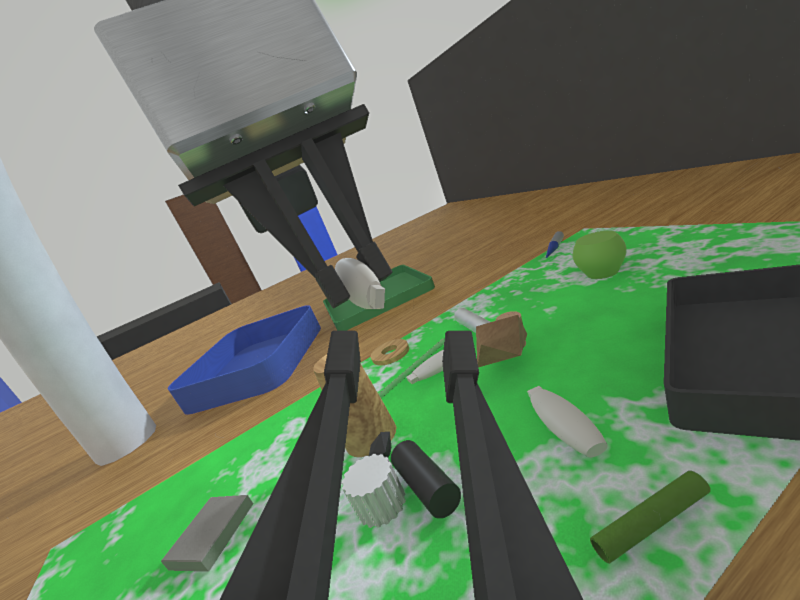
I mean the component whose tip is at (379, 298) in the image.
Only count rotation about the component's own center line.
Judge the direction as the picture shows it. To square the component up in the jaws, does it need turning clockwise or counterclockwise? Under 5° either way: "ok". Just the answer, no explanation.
Counterclockwise
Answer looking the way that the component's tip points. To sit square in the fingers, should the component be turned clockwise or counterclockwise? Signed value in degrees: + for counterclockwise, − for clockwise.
-28
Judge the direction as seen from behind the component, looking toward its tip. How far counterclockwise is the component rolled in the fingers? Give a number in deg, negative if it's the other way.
28
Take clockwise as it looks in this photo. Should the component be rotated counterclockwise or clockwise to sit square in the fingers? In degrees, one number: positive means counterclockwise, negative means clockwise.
28
